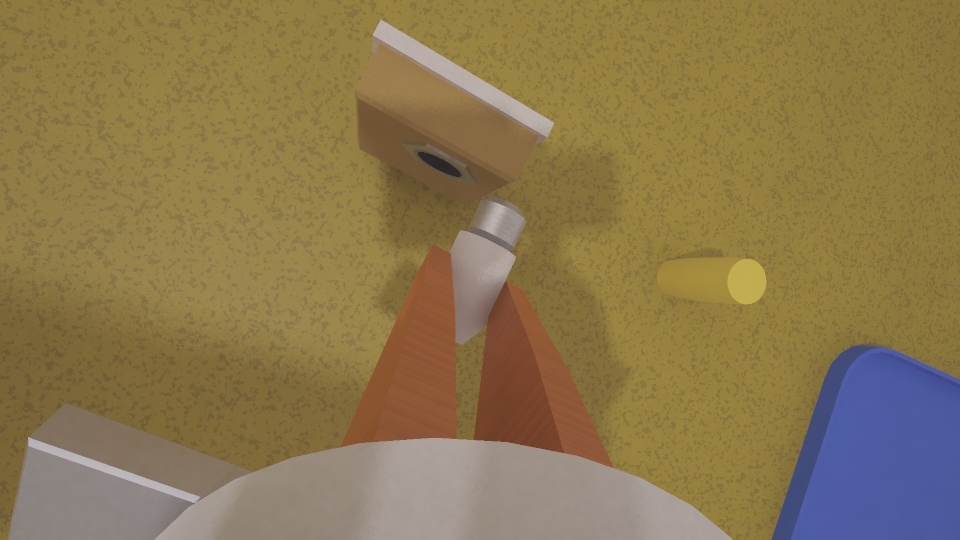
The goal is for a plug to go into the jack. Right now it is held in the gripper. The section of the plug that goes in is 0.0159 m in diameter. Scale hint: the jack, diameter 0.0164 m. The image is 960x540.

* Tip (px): [506, 205]
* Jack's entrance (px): [439, 164]
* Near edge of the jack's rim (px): [440, 158]
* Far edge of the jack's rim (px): [438, 170]
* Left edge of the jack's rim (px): [417, 153]
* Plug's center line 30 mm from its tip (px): [465, 290]
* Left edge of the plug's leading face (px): [491, 197]
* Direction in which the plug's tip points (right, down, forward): [0.43, -0.90, 0.09]
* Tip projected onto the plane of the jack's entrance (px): [513, 191]
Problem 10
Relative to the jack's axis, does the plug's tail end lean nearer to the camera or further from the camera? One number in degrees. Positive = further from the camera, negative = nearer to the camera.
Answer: 0
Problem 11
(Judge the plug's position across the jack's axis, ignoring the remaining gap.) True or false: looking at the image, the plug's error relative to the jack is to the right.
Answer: True
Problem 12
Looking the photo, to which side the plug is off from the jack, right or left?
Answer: Right
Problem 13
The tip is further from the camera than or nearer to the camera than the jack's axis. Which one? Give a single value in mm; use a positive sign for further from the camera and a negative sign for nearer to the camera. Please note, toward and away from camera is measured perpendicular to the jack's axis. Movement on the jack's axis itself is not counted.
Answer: -12.5
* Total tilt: 0°
